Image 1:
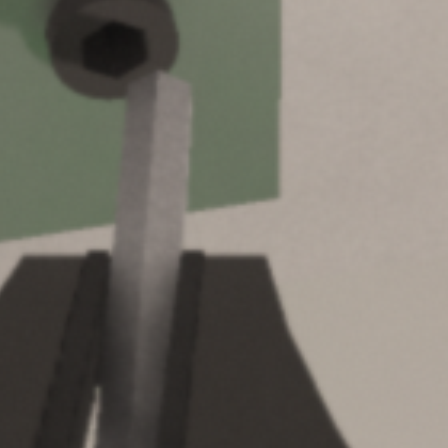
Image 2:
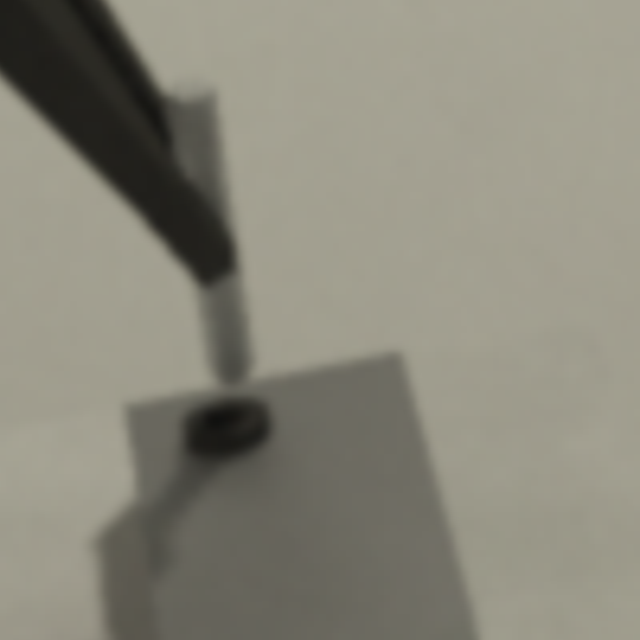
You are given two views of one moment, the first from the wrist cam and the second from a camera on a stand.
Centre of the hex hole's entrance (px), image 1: (115, 50)
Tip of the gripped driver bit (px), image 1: (160, 94)
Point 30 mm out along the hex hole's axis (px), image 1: (192, 353)
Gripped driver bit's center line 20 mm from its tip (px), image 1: (145, 296)
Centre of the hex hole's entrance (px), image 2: (225, 417)
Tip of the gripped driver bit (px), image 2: (232, 372)
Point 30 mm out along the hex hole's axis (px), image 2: (188, 170)
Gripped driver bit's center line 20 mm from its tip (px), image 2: (210, 228)
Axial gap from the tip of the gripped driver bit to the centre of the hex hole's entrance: 4.0 mm
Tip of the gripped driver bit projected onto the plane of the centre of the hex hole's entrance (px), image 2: (237, 404)
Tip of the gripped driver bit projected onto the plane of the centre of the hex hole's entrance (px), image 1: (151, 61)

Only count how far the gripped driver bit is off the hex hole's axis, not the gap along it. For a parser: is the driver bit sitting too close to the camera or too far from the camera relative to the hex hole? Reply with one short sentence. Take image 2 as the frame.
It is too far from the camera.

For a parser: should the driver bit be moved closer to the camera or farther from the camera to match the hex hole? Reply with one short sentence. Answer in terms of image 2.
It should be moved closer to the camera.

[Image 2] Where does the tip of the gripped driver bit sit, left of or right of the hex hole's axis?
Right

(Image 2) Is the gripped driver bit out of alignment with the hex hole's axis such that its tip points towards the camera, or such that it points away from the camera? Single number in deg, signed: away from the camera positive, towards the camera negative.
+12.9

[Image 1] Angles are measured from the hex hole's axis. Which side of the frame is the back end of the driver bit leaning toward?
Left

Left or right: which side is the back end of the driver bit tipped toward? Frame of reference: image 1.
Left

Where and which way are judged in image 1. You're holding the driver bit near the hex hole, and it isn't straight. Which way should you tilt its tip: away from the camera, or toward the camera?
toward

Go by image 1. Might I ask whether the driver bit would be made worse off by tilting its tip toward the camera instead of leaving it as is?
No

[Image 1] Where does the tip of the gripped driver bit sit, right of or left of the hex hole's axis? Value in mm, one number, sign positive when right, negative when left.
+2.3
